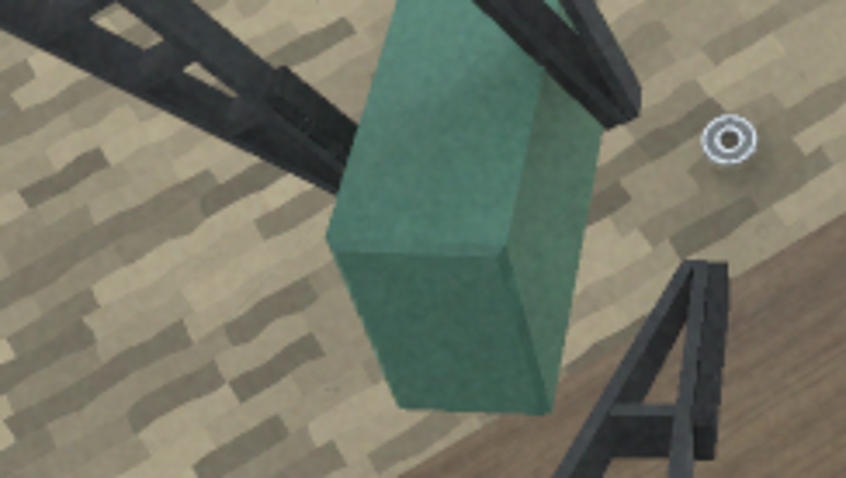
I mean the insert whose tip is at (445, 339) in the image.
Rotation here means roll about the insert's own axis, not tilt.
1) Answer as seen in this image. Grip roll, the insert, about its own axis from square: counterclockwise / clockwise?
Clockwise
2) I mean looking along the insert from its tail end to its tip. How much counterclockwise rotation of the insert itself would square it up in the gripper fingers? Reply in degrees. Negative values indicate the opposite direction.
-32
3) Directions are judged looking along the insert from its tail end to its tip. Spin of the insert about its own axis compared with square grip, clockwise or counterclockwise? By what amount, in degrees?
32 deg counterclockwise
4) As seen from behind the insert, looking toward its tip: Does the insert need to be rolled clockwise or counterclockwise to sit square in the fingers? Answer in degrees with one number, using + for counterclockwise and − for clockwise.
-32
